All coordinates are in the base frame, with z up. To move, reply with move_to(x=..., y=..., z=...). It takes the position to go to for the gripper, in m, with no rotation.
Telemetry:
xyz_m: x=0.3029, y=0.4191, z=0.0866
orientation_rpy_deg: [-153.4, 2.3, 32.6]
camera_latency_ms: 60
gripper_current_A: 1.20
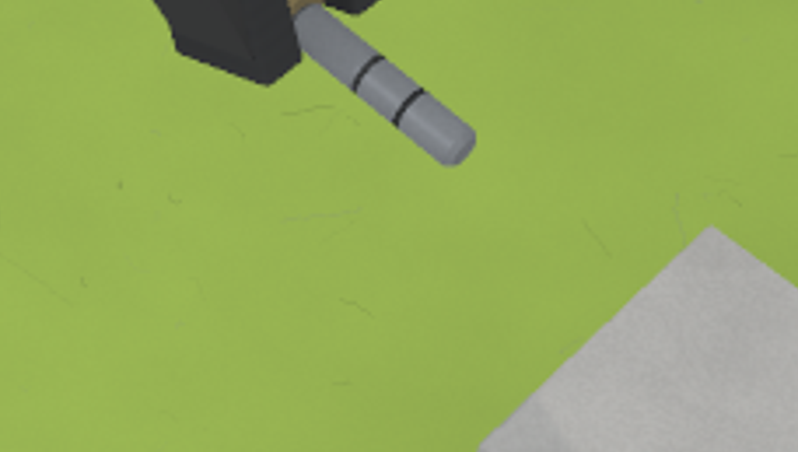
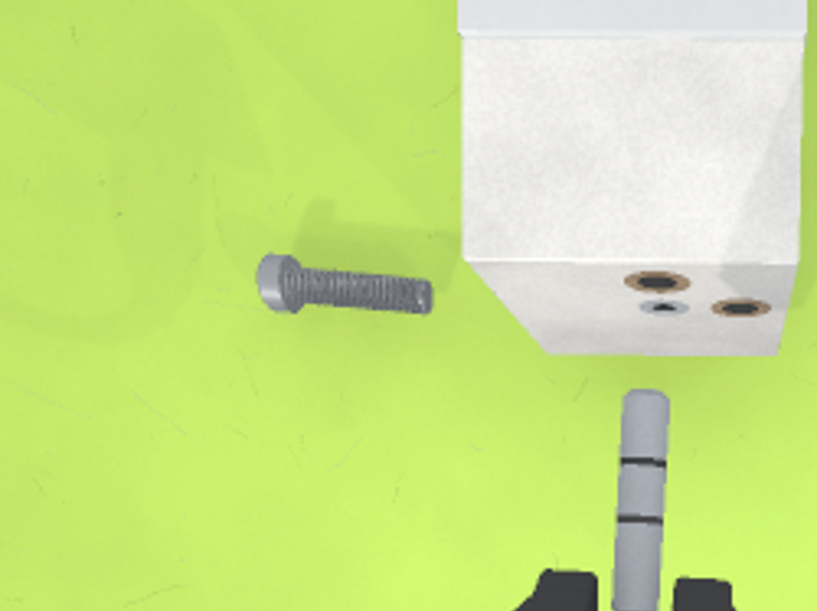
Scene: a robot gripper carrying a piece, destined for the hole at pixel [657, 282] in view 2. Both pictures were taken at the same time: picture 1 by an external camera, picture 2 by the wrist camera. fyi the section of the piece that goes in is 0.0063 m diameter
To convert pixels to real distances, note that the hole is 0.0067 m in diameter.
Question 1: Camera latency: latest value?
60 ms

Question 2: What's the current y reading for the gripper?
0.4191 m

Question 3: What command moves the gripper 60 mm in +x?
move_to(x=0.3629, y=0.4191, z=0.0866)
